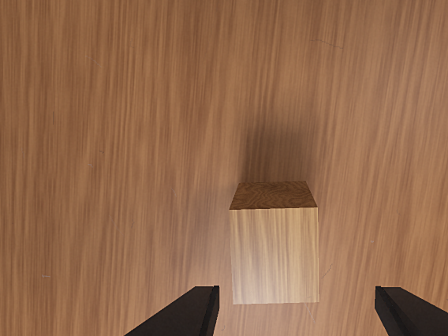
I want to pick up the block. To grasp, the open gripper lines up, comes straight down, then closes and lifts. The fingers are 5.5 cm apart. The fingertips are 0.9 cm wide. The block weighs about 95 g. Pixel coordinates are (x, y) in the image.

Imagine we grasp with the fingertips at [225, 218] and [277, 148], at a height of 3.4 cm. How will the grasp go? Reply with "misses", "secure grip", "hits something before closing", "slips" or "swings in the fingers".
slips
